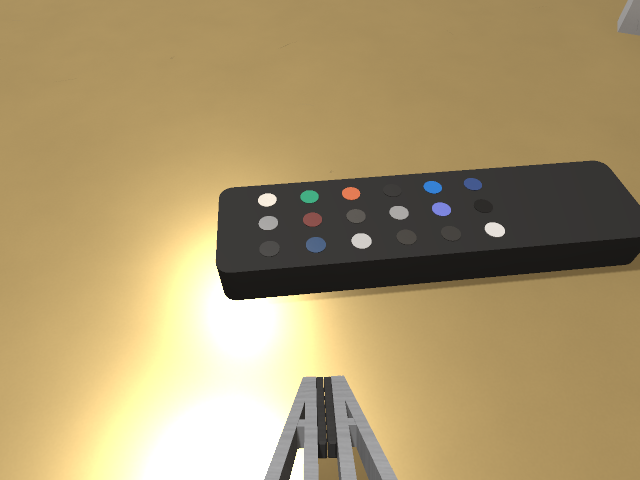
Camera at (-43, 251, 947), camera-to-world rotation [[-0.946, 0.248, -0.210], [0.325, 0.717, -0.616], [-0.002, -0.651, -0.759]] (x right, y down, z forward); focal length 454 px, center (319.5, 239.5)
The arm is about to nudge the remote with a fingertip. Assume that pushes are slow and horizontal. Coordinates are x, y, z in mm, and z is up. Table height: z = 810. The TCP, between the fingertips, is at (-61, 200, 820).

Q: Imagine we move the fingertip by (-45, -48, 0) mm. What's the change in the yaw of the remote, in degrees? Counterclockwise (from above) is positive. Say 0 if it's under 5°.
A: -8

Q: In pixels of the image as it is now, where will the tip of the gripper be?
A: (393, 229)

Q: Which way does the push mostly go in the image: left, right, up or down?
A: up

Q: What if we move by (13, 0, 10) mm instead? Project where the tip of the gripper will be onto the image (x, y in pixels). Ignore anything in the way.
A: (278, 383)
